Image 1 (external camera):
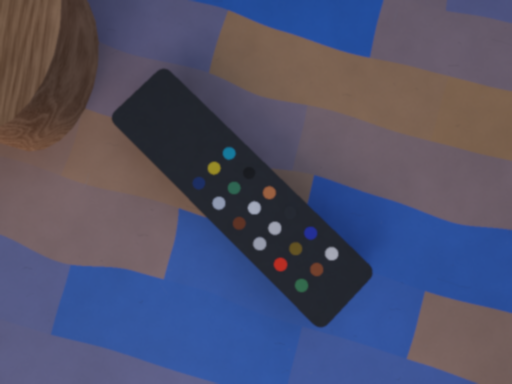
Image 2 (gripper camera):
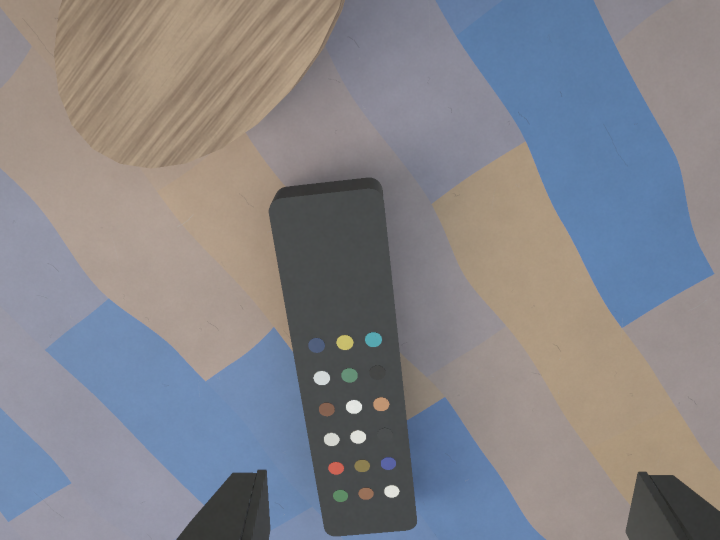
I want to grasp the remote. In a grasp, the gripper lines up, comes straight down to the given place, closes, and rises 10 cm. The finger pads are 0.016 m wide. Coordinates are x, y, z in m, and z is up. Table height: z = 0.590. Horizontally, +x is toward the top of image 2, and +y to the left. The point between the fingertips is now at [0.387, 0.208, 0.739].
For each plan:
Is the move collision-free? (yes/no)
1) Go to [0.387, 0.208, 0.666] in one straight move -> yes
